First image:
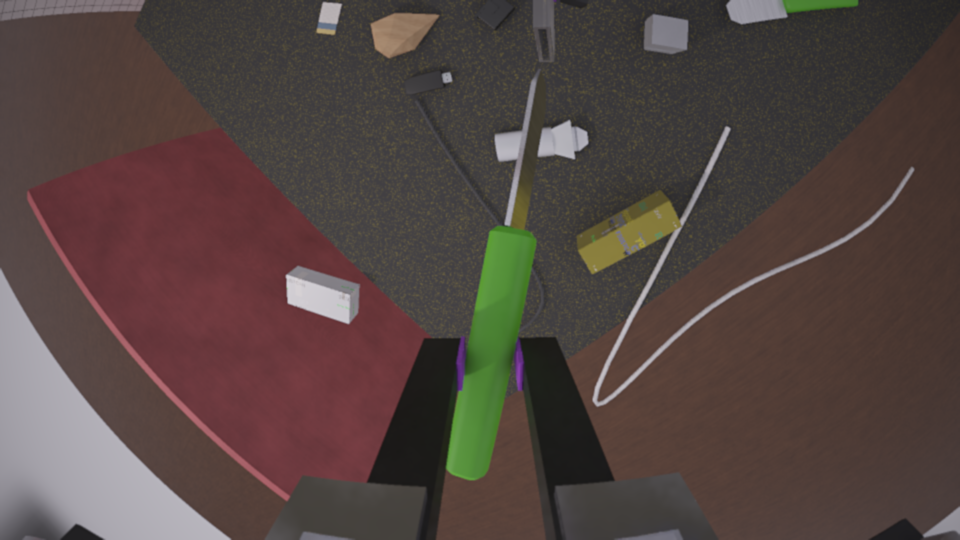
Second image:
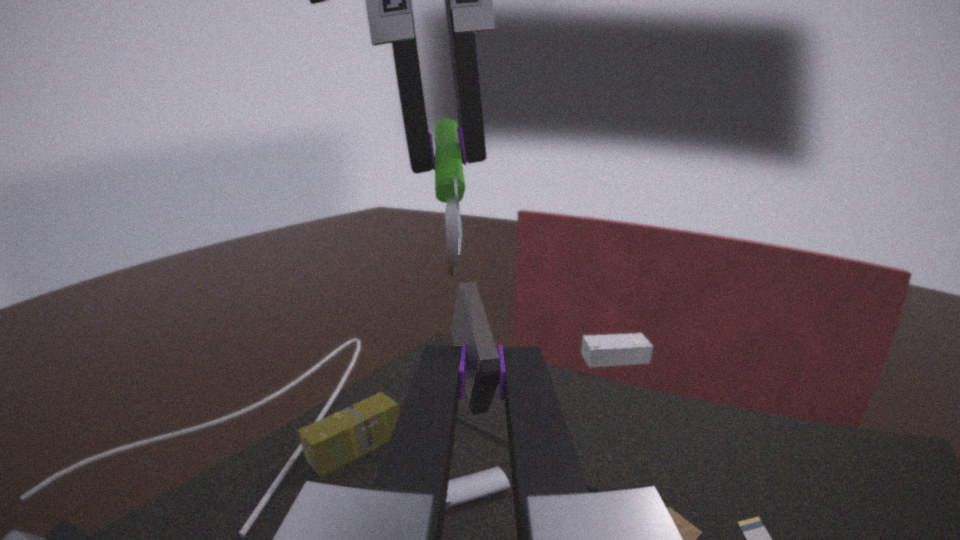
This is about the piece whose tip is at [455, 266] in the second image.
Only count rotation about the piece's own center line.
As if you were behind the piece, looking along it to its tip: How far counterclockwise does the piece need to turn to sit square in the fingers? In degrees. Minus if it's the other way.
-16
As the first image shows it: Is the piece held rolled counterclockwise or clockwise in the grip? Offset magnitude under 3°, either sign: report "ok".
counterclockwise
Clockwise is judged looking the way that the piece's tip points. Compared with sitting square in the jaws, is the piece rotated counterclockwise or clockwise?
counterclockwise
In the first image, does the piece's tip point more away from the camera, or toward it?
away
